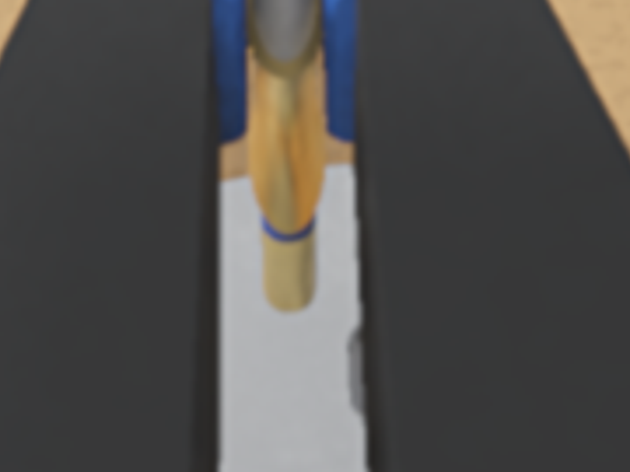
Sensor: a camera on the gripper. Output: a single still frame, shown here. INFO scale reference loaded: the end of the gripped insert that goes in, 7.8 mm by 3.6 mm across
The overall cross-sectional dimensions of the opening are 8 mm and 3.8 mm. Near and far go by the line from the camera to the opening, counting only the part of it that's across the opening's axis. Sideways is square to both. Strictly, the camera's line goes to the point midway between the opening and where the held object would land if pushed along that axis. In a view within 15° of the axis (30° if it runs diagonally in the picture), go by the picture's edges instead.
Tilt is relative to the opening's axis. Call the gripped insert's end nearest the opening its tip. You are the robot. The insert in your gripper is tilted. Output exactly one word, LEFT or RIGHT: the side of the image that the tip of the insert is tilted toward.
LEFT
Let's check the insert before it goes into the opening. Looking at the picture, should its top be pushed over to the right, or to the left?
Left
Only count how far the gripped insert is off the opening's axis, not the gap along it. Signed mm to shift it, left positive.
-2 mm
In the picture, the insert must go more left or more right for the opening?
More right
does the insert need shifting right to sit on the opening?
yes
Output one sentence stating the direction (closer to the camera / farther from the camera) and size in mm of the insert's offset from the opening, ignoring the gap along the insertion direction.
The insert is 6 mm farther from the camera.
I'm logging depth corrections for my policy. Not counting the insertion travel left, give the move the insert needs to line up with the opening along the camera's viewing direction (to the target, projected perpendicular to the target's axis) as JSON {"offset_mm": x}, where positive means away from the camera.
{"offset_mm": -6}
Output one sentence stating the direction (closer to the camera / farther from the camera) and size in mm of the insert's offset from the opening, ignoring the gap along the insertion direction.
The insert is 6 mm farther from the camera.
